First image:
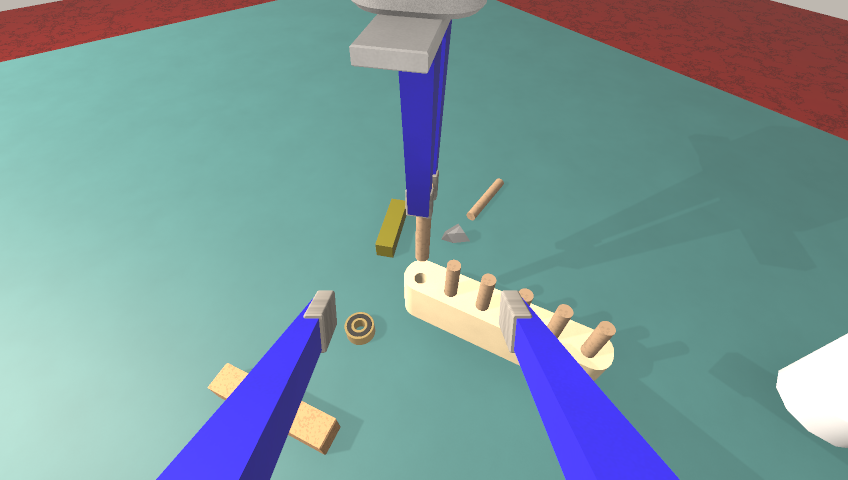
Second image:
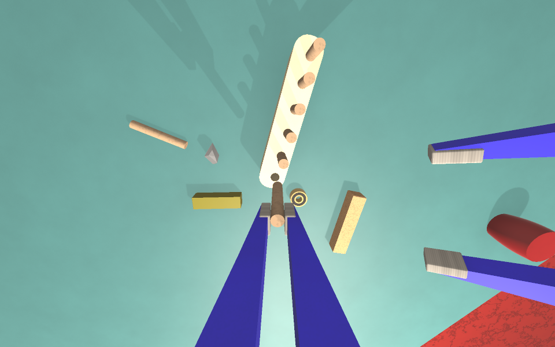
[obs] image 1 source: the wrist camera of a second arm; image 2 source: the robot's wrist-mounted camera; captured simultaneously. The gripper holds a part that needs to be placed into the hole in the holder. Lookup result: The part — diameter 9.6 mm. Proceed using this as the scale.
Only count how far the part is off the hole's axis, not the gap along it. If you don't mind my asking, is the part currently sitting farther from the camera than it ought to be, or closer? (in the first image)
closer

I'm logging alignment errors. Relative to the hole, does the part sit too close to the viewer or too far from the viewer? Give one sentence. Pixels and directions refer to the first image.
It sits too close to the viewer.

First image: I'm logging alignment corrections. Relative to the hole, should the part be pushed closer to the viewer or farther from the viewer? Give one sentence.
It should be pushed farther from the viewer.

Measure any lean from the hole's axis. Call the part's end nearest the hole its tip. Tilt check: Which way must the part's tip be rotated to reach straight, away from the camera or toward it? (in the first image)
The tip must be rotated 3° away from the camera.

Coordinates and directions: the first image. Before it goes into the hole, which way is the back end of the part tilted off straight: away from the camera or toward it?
The back end is tilted 3° away from the camera.
